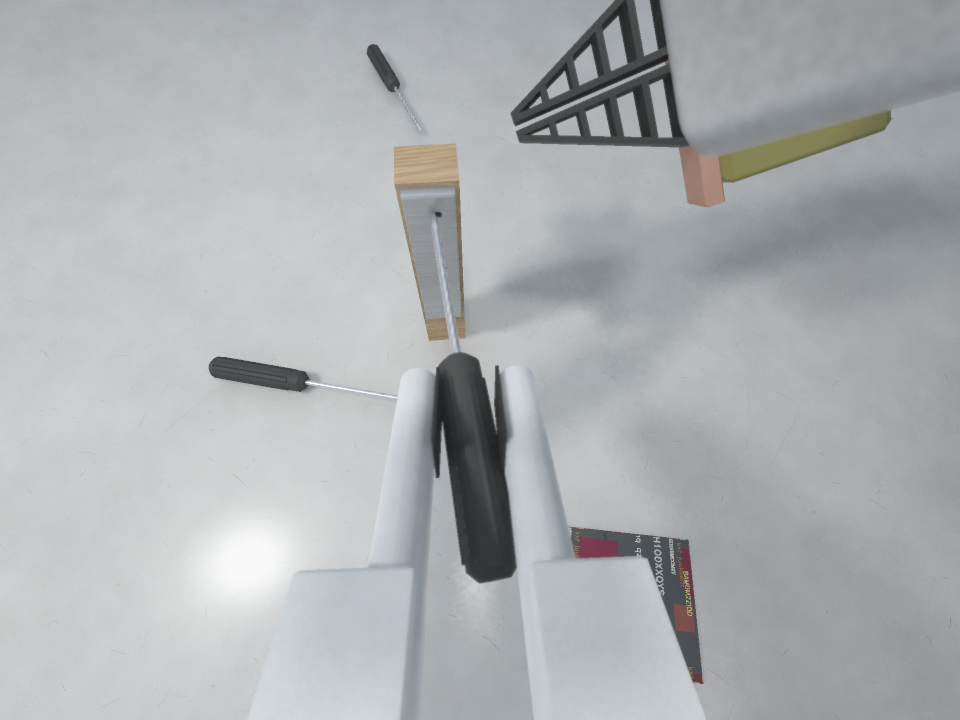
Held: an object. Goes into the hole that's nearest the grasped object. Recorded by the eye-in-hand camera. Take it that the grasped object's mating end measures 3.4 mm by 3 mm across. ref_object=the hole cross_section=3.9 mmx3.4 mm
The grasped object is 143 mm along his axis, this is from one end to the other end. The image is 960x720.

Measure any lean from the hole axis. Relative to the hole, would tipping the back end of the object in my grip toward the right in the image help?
No
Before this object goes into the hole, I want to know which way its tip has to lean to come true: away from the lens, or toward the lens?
Toward the lens
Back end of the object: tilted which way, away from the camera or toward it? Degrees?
Toward the camera, 7°
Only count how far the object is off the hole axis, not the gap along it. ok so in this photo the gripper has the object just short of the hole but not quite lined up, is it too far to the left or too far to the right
too far to the left
